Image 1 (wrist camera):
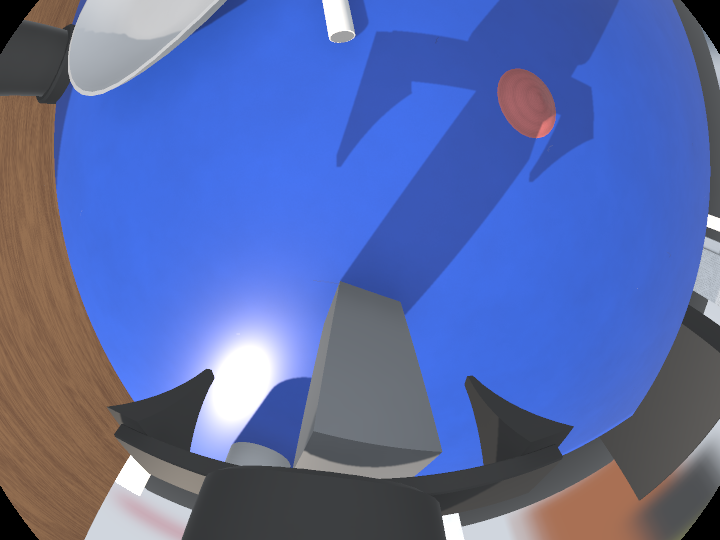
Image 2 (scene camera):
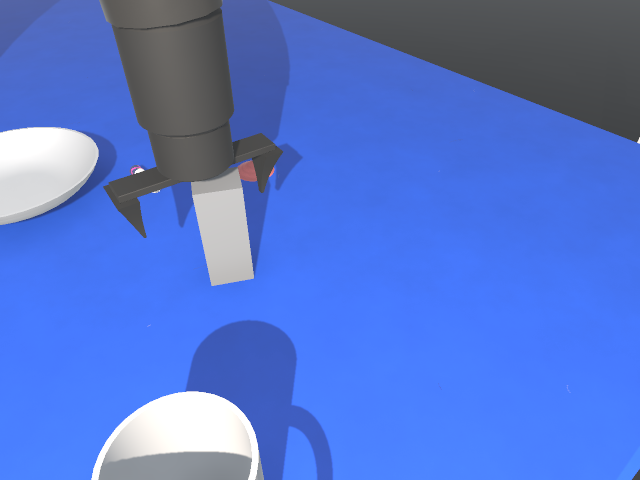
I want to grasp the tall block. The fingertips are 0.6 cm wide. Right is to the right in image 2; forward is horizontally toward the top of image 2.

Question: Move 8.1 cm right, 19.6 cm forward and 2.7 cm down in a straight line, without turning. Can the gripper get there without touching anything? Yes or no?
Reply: Yes
